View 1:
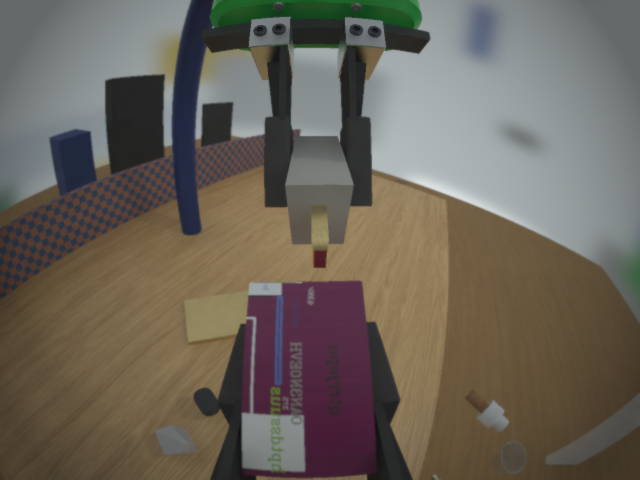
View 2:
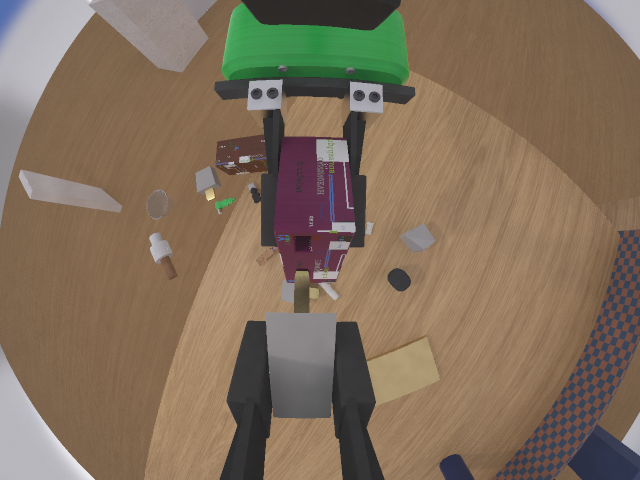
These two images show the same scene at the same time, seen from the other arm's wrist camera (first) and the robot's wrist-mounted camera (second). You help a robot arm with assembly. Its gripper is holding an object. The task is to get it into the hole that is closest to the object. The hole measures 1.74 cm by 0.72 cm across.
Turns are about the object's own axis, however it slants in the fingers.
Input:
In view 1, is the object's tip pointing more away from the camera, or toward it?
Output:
toward
